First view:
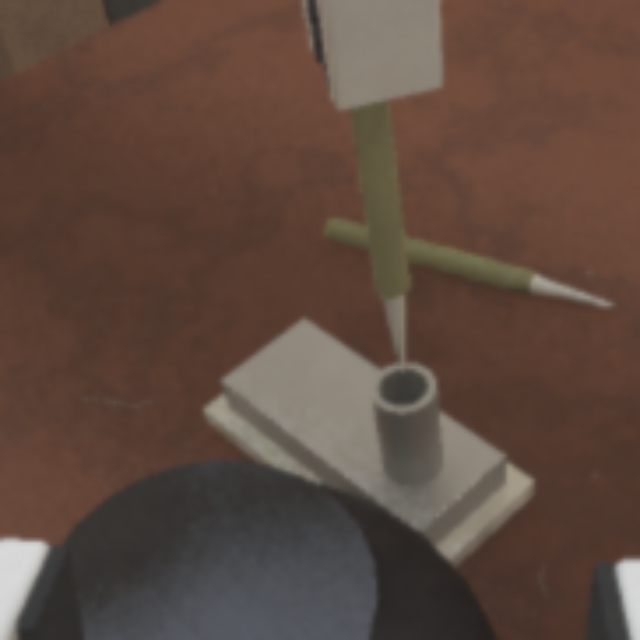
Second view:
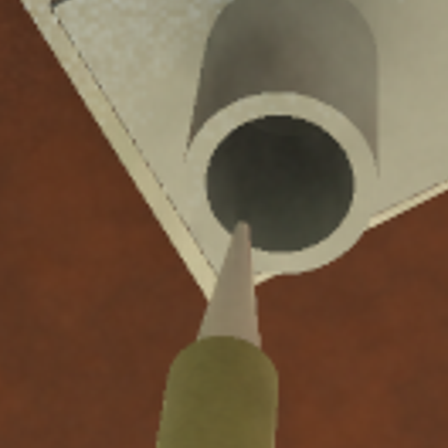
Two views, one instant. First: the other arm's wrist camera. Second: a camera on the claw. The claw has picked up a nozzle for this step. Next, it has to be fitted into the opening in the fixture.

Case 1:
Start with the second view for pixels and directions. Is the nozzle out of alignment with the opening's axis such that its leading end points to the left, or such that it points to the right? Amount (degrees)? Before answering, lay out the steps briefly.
Leading end at (242, 228)
30 mm back along its center line: (221, 398)
If it were straight, that would be at (221, 398)
The difference has a component of 0.1 px to the left
At about 14.22 px/mm, that's 0.1 / 14.22 = 0.0 mm
Its rear end leans asin(0.0 / 30) = 0° that way
So: 0 degrees
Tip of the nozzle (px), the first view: (403, 370)
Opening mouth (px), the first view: (403, 387)
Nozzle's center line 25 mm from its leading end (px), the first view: (393, 296)
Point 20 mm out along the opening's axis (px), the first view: (396, 331)
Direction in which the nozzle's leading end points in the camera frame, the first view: [0.09, 0.69, 0.71]
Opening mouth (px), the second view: (279, 184)
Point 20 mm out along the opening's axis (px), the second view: (270, 284)
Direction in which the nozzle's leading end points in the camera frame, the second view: [0.02, -0.42, 0.91]
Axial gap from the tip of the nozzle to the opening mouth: 9.2 mm
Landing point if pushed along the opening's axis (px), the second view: (247, 184)
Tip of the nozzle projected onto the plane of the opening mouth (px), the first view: (406, 394)
